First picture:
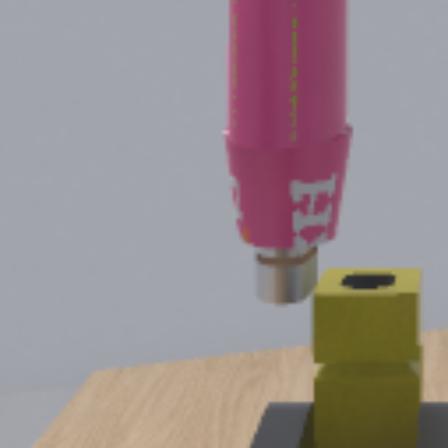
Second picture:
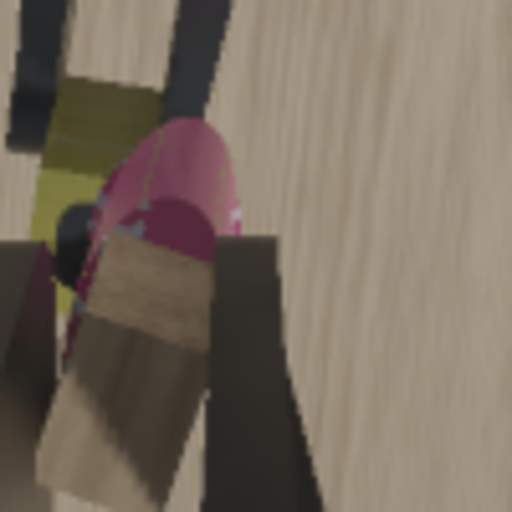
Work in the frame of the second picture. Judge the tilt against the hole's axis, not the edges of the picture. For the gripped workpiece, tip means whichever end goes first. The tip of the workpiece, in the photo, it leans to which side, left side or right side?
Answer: right

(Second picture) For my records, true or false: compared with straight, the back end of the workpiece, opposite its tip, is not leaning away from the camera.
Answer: True

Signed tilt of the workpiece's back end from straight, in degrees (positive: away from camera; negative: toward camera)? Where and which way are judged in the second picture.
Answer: -7°

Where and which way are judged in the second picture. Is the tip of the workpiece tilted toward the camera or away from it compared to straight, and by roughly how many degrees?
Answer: Away from the camera, 7°

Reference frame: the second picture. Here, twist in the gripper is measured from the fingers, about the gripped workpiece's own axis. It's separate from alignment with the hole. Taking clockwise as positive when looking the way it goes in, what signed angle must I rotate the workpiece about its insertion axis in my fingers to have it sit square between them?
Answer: -20°

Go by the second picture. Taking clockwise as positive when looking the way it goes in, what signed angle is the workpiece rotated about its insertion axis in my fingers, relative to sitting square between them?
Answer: 20°

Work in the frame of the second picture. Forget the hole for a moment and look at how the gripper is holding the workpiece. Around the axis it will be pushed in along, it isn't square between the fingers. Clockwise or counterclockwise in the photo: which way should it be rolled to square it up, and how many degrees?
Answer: counterclockwise, 20 degrees

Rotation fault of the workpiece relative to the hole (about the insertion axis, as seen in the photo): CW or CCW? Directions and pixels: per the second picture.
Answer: CW

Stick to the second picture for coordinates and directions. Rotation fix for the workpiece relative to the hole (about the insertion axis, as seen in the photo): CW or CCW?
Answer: CCW

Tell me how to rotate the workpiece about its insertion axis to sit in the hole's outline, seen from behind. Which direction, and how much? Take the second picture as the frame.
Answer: Counterclockwise, 10 degrees

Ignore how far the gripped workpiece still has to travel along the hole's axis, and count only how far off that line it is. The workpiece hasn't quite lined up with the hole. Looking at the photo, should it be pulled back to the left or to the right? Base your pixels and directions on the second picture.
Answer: It should be pulled back to the left.

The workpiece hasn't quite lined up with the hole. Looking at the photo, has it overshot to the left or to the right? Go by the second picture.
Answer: It has overshot to the right.

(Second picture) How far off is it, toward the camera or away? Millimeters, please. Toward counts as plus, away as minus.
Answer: +9.4 mm

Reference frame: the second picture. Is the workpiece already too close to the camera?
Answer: Yes

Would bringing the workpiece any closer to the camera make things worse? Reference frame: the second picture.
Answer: Yes
